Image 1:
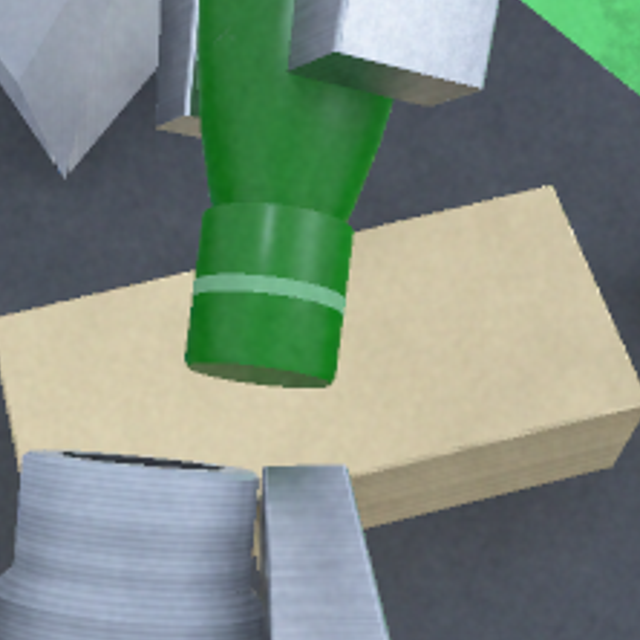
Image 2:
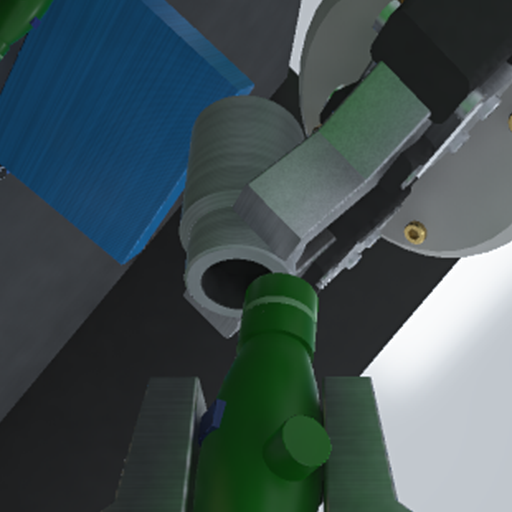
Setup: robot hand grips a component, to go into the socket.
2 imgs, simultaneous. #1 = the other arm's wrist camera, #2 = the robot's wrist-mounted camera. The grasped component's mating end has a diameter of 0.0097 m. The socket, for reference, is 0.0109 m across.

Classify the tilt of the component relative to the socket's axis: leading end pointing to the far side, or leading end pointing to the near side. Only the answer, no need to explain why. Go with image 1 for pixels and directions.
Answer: Near side
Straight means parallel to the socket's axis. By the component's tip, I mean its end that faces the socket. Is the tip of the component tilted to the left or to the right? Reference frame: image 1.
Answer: The tip is tilted to the left.
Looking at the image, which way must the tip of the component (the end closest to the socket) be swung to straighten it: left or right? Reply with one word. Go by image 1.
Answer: right
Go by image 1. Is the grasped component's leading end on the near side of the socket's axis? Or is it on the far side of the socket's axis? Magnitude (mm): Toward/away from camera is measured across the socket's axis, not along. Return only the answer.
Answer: 3.6 mm to the near side
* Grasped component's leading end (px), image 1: [258, 376]
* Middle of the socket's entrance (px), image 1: [142, 460]
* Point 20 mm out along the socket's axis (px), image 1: [169, 156]
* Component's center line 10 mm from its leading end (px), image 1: [278, 220]
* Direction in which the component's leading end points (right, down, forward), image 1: [-0.13, 0.99, -0.02]
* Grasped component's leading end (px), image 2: [282, 297]
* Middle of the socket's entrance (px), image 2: [240, 285]
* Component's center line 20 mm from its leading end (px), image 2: [266, 422]
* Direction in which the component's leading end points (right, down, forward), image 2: [0.05, -0.82, 0.58]
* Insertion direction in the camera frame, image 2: [-0.02, -0.86, 0.52]
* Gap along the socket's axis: 6.2 mm
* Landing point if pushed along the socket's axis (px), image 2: [282, 262]
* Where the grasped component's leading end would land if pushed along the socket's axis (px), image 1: [249, 473]
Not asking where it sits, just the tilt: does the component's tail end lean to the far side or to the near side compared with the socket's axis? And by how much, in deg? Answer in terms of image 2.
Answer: 4 degrees to the near side
